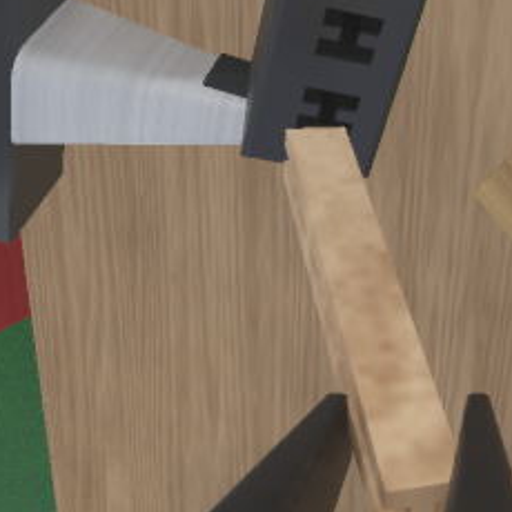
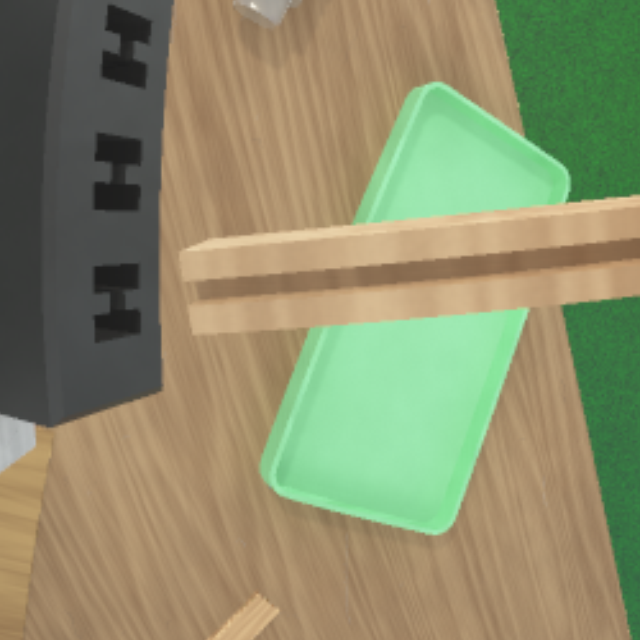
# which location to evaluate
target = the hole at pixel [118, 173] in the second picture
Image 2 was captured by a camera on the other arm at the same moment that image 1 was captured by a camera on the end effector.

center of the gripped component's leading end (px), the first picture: (314,152)
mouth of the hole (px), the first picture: (349,37)
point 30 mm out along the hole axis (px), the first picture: (349,182)
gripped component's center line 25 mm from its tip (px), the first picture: (351,275)
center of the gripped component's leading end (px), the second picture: (201,285)
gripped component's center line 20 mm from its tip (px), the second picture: (409,266)
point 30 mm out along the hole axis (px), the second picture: (383,172)
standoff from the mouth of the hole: 12.5 mm
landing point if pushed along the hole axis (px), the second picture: (103,276)
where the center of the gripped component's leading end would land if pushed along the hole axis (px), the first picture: (316,95)

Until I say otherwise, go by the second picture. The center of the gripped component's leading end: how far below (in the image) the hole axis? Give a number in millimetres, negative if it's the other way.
10.6

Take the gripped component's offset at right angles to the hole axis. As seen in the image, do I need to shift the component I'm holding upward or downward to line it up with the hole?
upward

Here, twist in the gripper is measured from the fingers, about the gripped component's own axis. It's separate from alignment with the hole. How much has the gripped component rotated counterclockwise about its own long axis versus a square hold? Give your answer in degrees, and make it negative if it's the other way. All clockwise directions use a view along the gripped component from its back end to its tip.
-11

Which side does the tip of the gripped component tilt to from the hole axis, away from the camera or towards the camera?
towards

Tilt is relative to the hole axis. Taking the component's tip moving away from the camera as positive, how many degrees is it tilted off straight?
-10°

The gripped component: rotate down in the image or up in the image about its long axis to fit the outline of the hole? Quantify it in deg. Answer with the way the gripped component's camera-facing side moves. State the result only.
8° up

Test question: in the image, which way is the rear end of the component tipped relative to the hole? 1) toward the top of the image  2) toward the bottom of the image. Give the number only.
1

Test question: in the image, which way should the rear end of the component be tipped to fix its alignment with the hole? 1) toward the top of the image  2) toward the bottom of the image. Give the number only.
2

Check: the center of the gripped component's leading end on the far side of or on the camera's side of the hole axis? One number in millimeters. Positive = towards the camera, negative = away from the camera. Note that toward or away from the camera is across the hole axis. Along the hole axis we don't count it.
1.9

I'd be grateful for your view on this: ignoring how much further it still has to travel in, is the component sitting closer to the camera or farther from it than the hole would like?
closer

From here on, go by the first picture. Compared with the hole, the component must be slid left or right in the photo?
Right

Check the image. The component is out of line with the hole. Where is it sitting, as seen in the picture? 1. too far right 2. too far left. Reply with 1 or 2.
2

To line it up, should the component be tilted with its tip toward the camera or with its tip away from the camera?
Tilt it 5° with its tip toward the camera.

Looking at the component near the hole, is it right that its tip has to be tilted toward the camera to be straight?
Yes
